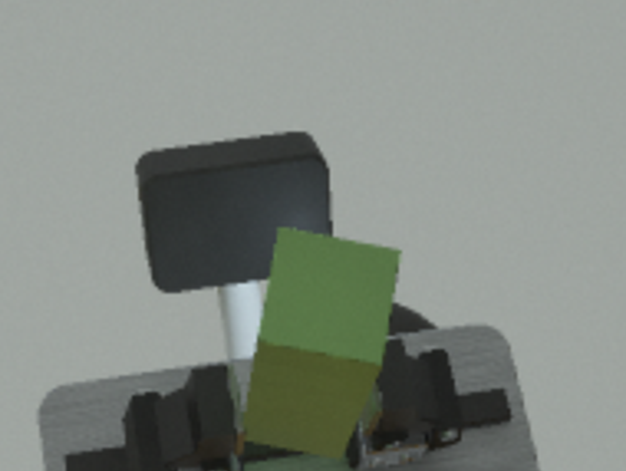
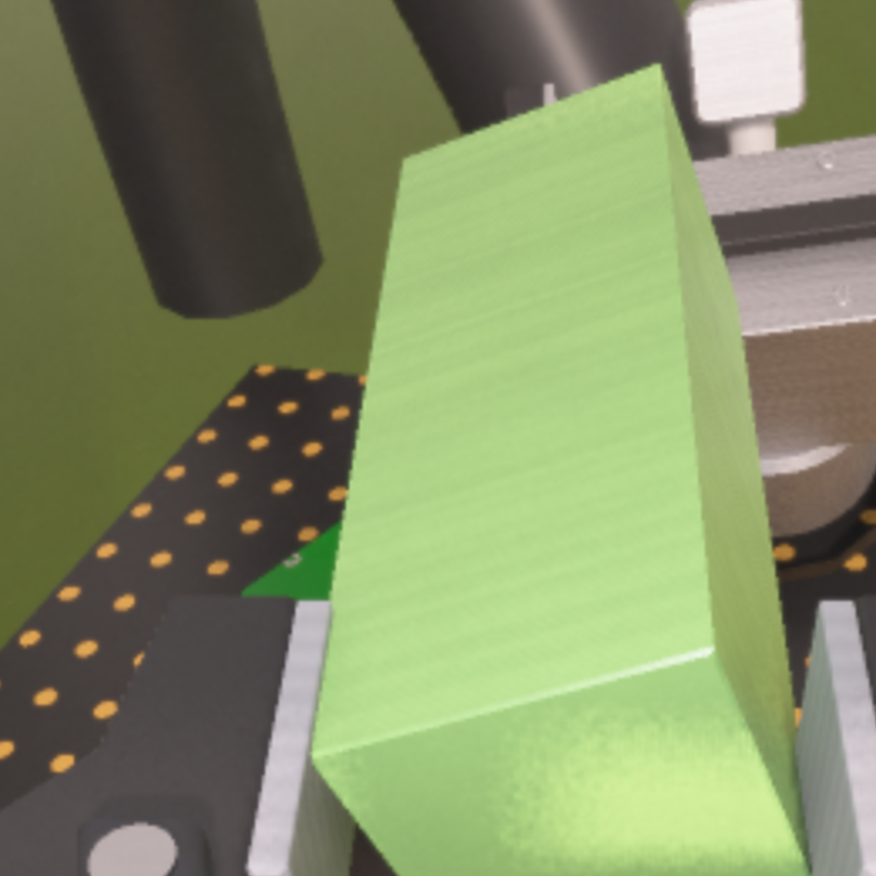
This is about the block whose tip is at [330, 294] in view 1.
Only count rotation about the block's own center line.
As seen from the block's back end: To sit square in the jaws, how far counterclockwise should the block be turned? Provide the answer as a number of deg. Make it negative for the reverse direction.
-21

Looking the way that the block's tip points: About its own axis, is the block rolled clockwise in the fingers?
no

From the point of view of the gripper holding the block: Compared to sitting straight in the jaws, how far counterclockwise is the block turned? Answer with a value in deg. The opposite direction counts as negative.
21

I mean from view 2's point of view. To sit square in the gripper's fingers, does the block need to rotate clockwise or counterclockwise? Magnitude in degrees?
21° clockwise
